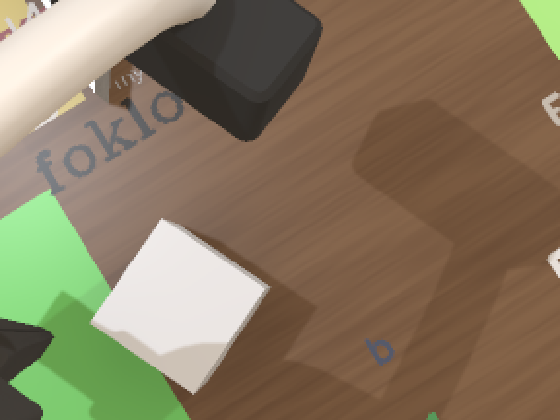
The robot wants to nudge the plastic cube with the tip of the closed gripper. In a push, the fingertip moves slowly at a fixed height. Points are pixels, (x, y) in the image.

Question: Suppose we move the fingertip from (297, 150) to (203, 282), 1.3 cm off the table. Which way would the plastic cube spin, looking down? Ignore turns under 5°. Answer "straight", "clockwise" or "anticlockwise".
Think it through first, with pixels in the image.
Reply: In the image, it goes mostly down.
The center of mass is at (185, 304).
The push's line passes through the center of mass.
Pushing down, through the center of mass, slides it with almost no turn.
Answer: straight
